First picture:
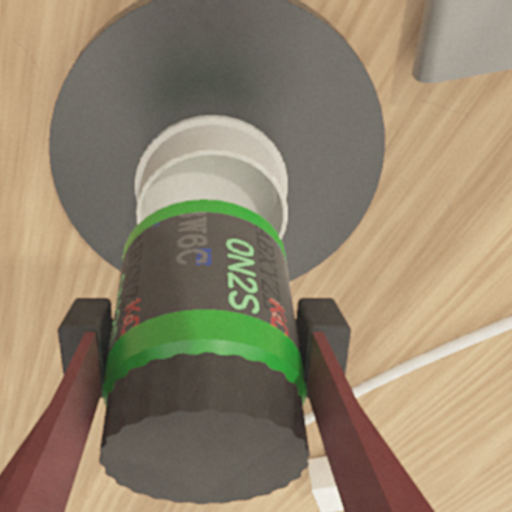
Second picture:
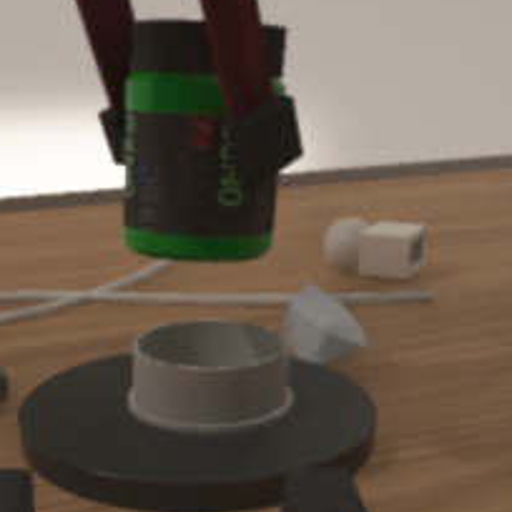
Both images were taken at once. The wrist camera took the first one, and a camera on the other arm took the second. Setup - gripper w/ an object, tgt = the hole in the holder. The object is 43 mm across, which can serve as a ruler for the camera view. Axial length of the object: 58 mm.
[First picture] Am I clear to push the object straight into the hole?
Not yet. Swing the object's rear end 5° closer to the camera, pivoting on its leading end. Shift the object 2.3 mm right and 7.8 mm farther from the camera. Then slide it straight in.
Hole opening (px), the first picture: (211,221)
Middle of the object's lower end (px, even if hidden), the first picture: (204,260)
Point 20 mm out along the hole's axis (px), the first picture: (212,259)
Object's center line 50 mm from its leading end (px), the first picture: (204,426)
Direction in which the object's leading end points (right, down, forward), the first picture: [0.00, -0.75, 0.67]
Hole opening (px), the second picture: (210,342)
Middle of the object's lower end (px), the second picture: (197,250)
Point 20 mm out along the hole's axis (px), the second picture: (210,278)
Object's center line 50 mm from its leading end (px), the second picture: (207,59)
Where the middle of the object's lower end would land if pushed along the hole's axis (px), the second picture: (197,349)
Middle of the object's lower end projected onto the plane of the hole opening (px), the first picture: (204,200)
